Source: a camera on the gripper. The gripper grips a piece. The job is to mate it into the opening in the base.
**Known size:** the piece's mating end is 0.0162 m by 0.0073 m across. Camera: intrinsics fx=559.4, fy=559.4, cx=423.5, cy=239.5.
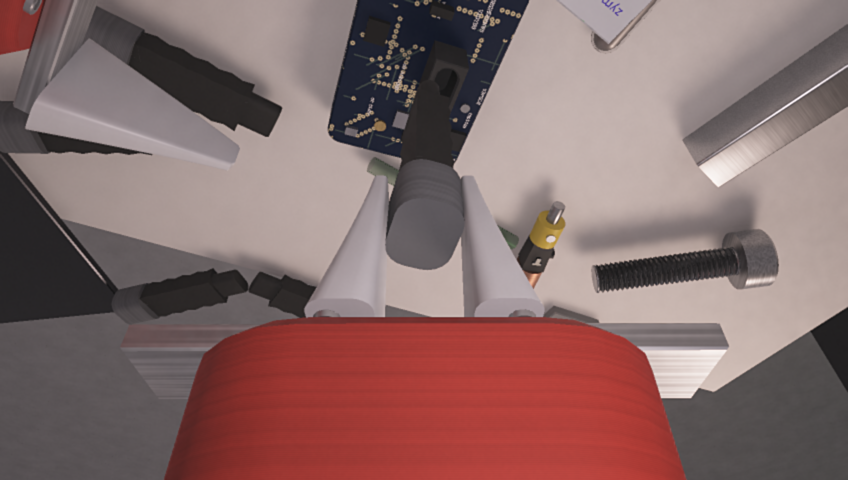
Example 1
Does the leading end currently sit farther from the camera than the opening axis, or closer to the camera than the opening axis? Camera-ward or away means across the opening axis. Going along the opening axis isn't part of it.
Closer
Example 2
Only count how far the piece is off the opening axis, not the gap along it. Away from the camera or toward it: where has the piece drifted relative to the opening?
Toward it
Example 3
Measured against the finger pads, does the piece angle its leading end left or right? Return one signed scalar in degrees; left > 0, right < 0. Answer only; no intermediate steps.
0
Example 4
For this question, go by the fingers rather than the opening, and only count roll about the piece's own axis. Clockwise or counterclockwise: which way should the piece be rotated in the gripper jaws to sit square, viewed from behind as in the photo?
Counterclockwise
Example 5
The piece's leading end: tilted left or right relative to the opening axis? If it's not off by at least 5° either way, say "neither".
neither
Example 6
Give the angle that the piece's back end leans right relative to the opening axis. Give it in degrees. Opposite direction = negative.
-1
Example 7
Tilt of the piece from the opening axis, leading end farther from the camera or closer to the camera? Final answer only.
Farther
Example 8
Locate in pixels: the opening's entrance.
[442, 90]
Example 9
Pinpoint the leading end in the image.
[424, 101]
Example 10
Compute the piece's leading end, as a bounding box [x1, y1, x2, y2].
[411, 80, 438, 121]
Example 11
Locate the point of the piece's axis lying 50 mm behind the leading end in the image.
[424, 179]
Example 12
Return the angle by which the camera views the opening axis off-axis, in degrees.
30°
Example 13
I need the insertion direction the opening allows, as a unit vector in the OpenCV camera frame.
[-0.02, -0.71, 0.71]
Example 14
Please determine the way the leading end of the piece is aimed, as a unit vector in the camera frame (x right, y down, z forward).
[0.00, -0.62, 0.78]
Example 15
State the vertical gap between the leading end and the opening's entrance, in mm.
12.0 mm
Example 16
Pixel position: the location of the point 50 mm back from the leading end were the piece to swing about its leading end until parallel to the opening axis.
[427, 196]
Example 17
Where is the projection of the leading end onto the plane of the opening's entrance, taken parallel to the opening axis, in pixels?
[424, 83]
